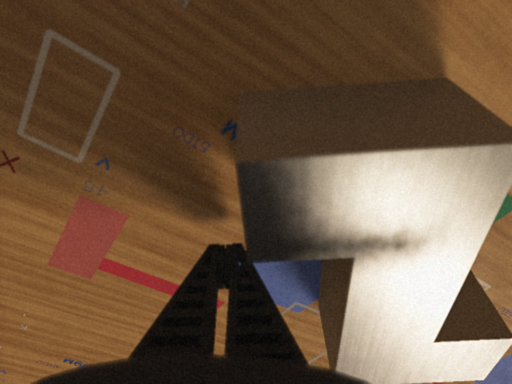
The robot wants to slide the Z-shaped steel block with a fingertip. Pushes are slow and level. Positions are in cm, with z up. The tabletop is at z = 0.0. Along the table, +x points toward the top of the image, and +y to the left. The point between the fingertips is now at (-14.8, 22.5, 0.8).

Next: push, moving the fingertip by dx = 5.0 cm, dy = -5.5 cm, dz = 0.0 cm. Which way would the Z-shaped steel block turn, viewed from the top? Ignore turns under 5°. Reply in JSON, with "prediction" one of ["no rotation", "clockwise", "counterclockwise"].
{"prediction": "clockwise"}
